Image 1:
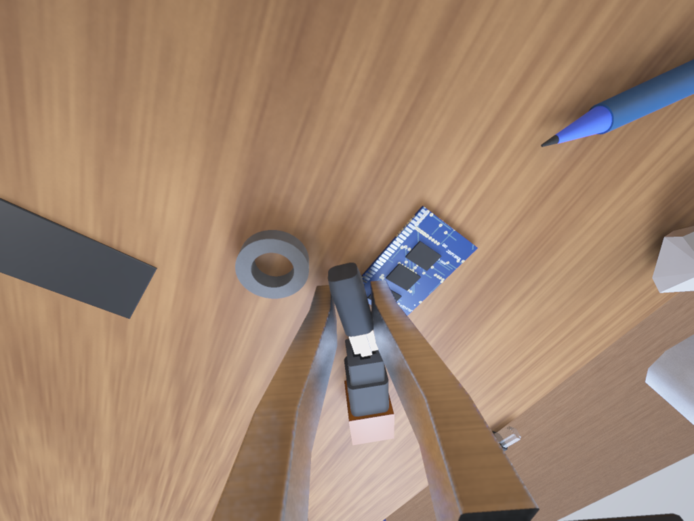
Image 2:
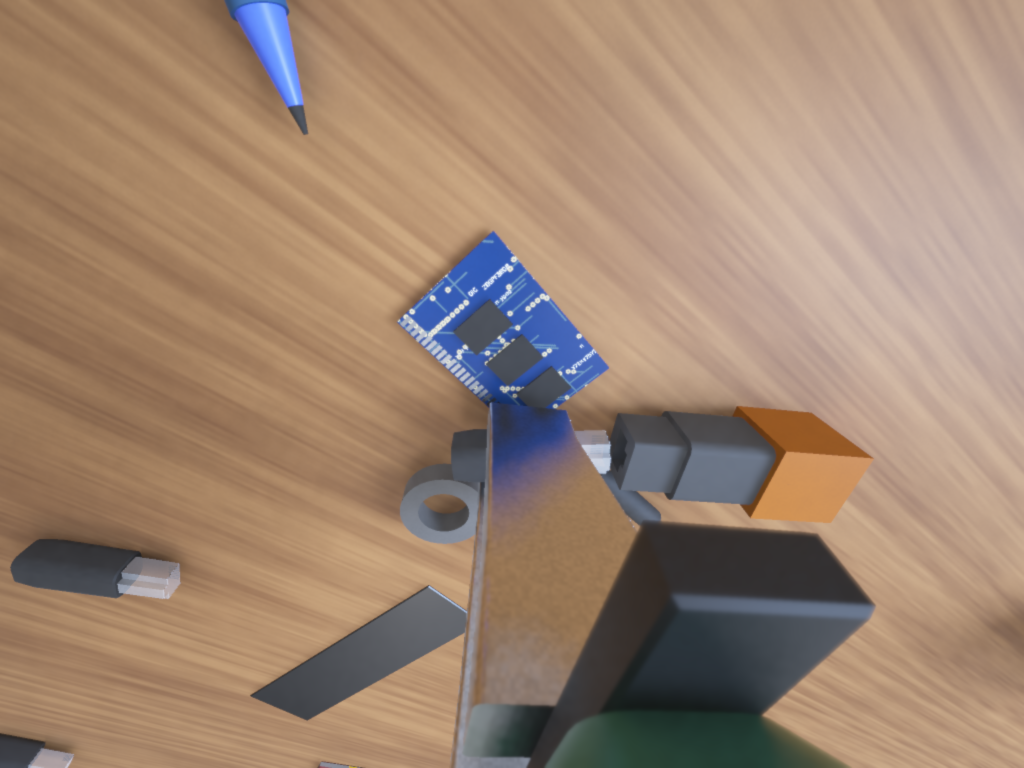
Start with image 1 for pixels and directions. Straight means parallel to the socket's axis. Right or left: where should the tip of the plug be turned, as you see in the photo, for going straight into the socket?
left
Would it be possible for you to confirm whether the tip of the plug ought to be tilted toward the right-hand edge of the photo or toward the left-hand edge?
It ought to be tilted toward the left-hand edge.
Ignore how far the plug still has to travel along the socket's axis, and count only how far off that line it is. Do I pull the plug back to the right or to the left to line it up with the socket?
left
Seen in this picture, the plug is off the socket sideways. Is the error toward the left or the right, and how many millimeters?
Toward the right, 1 mm
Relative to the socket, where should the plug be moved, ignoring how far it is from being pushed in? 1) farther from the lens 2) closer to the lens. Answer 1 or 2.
1
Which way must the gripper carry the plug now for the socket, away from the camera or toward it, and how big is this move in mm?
Away from the camera, 3 mm.
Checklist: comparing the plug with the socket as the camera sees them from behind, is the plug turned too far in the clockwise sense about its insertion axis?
Yes
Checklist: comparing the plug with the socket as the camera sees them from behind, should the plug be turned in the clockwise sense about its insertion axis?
No
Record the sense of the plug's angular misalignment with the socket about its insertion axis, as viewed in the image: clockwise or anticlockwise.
clockwise
